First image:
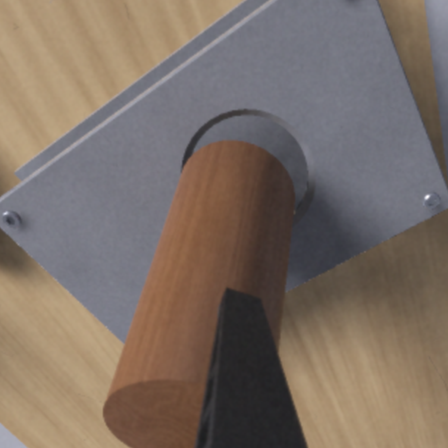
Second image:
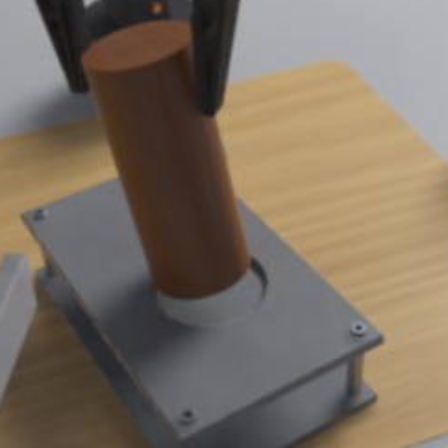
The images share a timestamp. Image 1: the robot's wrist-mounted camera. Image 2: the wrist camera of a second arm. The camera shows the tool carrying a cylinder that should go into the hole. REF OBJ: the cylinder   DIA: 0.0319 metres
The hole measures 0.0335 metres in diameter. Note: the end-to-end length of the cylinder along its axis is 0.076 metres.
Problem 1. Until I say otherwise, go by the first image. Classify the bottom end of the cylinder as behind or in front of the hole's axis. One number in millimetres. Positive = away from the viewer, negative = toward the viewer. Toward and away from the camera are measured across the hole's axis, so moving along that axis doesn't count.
2.5

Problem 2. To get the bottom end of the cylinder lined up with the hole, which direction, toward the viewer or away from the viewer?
Toward

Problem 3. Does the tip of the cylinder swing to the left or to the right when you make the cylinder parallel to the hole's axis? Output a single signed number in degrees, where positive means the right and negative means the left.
-6

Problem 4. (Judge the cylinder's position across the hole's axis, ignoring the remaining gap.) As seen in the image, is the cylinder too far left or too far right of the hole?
Too far left

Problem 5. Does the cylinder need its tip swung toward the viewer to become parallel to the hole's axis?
No

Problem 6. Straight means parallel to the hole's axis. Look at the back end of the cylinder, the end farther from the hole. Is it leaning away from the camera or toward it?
Away
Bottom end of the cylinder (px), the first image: (237, 195)
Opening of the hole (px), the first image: (249, 181)
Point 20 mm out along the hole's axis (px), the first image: (249, 215)
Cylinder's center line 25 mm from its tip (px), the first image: (224, 255)
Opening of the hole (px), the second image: (209, 283)
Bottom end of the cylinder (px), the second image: (201, 268)
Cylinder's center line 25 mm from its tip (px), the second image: (182, 202)
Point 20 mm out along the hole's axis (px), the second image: (205, 235)
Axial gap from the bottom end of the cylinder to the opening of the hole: 3.9 mm
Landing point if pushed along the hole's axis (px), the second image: (202, 277)
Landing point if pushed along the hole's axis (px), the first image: (237, 189)
